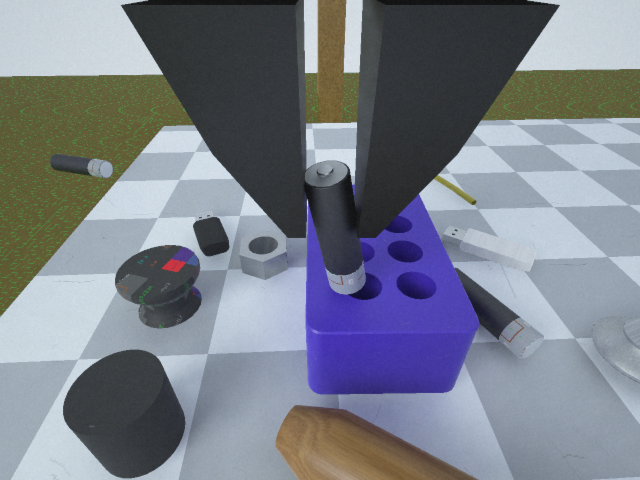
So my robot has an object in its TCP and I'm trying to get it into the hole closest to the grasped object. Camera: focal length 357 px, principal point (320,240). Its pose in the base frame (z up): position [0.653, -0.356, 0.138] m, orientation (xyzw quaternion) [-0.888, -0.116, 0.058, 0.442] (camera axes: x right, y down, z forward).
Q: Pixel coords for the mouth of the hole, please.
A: (362,285)

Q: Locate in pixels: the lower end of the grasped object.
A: (347,280)

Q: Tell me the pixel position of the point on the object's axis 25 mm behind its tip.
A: (338,234)

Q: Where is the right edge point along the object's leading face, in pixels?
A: (365,279)

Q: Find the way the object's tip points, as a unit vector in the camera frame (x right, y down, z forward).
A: [0.18, 0.70, 0.69]

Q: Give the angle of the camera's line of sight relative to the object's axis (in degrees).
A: 39.3

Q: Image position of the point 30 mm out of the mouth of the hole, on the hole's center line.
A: (368,222)

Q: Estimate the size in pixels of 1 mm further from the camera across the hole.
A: 1.8

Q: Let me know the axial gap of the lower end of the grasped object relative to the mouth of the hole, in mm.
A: 3

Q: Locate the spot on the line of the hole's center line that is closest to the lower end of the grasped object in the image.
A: (363,280)

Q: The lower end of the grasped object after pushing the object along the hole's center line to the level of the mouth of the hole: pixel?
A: (347,285)

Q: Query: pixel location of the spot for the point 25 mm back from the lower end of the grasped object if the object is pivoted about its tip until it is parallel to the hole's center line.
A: (350,227)

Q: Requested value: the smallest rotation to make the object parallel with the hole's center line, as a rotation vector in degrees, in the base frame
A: [-10, 8, 0]

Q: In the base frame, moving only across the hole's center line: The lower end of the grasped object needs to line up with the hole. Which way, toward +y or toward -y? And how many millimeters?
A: 1 mm +y

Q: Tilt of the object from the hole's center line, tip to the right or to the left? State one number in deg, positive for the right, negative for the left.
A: 9.3

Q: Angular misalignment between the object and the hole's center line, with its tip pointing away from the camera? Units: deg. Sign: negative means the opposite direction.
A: 8.7

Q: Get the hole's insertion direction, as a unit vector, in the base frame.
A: [0.00, 0.00, -1.00]
